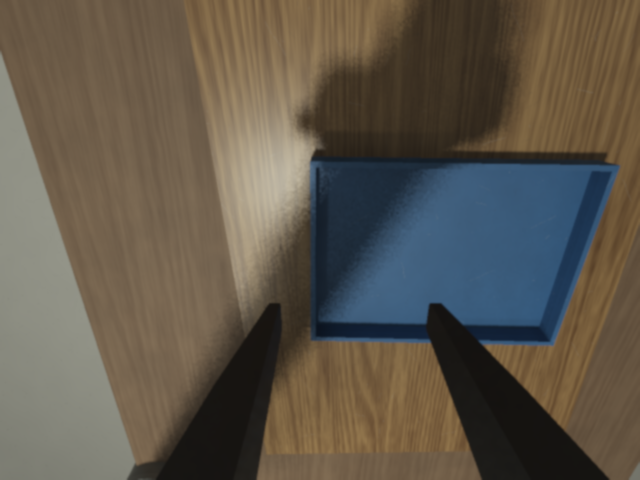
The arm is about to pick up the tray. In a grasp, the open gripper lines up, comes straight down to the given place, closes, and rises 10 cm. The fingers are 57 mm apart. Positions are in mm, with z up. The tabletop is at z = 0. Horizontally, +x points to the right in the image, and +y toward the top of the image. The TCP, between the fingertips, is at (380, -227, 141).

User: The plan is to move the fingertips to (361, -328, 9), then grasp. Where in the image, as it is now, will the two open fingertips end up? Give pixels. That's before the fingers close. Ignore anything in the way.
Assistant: (283, 317) and (348, 317)

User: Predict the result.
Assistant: It's held firmly, and lifts cleanly.
